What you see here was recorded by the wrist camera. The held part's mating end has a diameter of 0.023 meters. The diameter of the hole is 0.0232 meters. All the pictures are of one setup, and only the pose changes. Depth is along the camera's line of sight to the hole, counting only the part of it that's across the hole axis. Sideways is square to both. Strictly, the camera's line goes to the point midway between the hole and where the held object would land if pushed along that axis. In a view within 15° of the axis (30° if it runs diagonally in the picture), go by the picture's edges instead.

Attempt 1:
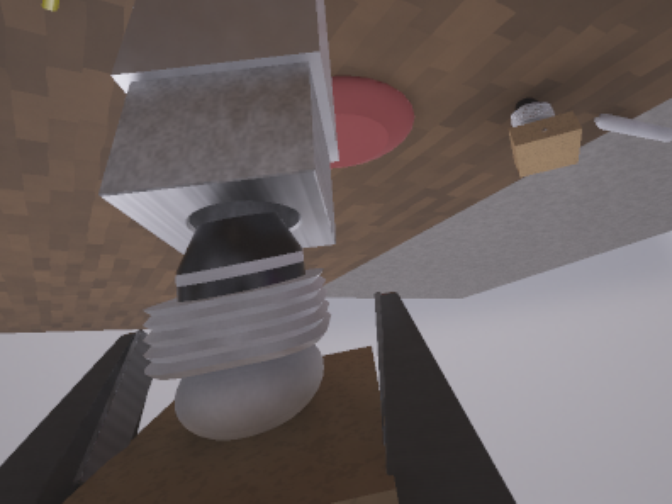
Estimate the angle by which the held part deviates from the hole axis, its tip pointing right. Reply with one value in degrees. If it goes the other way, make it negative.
-9

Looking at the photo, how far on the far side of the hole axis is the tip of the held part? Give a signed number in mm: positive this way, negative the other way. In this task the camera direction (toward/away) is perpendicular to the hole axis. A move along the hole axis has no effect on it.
-8.6

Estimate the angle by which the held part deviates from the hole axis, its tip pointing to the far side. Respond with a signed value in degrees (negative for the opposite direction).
-16
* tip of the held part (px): [238, 219]
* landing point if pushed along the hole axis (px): [239, 207]

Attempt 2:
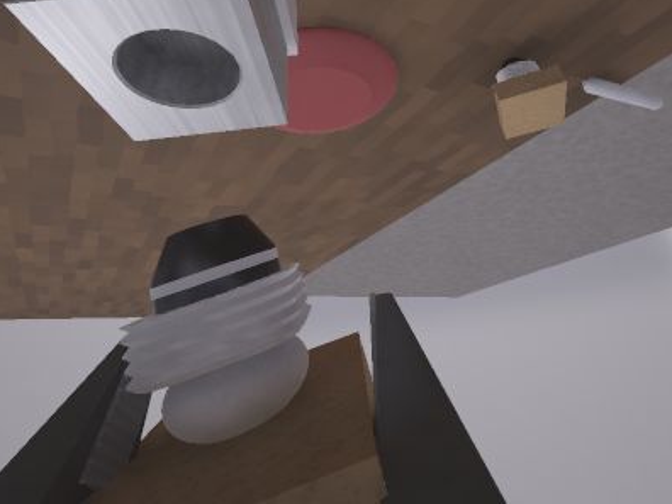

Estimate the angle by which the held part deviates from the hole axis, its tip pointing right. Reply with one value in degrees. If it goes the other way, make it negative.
-18

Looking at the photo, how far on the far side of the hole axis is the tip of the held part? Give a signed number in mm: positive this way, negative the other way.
13.8

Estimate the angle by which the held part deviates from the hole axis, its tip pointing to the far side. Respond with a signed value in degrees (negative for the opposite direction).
-12
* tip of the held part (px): [208, 226]
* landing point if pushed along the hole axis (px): [220, 116]

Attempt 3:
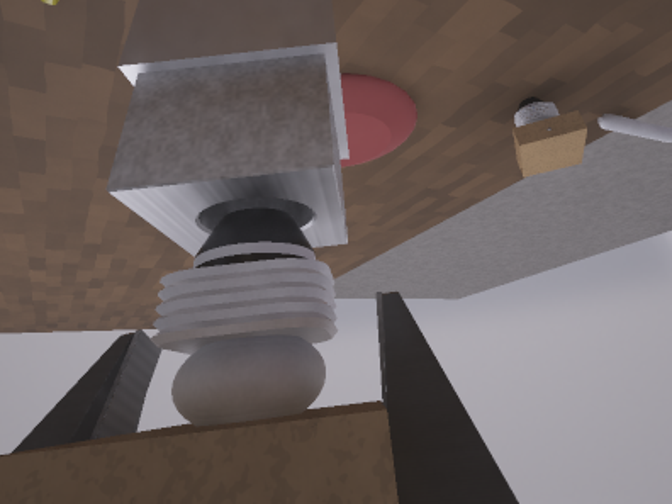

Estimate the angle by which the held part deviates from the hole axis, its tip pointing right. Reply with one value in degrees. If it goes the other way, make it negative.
0

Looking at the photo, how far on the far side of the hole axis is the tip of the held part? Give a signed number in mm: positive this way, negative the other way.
0.0

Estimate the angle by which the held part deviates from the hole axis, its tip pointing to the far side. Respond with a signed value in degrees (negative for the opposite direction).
0
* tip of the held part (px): [257, 221]
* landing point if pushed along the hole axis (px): [257, 221]
